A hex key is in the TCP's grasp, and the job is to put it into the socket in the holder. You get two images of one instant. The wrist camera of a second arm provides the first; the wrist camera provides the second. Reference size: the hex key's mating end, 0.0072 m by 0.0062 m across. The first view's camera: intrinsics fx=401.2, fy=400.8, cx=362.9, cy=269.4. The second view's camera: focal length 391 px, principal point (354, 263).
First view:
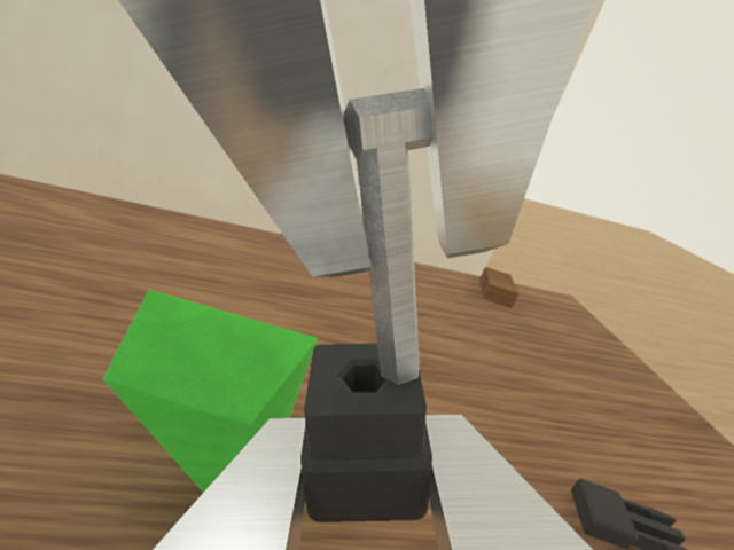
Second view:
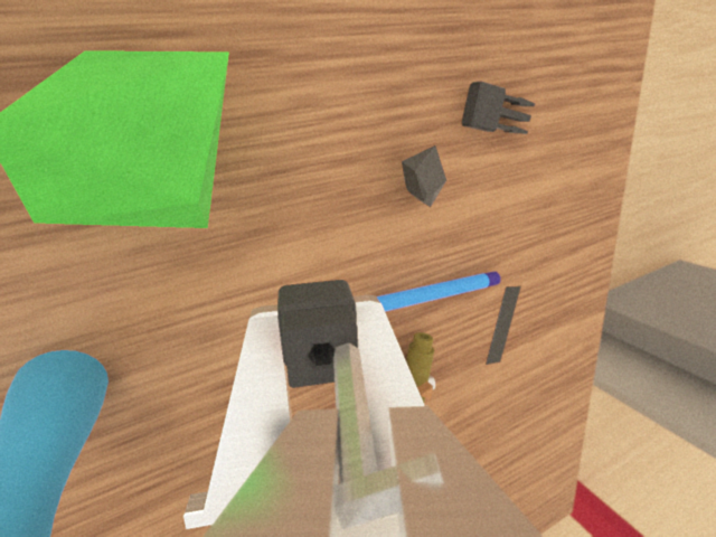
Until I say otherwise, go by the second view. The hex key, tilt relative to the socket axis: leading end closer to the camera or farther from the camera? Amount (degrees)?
1° closer
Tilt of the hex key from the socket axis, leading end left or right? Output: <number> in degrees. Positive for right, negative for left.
5
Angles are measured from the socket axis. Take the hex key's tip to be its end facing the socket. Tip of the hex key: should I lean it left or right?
Left.
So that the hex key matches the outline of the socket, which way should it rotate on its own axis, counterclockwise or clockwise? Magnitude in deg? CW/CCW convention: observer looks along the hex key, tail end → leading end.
18° clockwise
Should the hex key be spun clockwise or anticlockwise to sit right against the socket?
clockwise
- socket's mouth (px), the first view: (364, 374)
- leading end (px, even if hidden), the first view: (400, 371)
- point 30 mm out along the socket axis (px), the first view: (360, 206)
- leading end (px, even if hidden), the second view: (346, 353)
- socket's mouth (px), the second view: (322, 356)
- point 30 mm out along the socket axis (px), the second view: (336, 447)
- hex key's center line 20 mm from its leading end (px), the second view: (352, 409)
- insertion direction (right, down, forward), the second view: [-0.16, -0.36, 0.92]
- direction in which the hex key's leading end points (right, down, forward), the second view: [-0.08, -0.40, 0.91]
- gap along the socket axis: 0.04 cm
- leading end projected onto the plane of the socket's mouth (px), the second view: (346, 352)
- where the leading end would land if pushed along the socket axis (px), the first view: (400, 373)
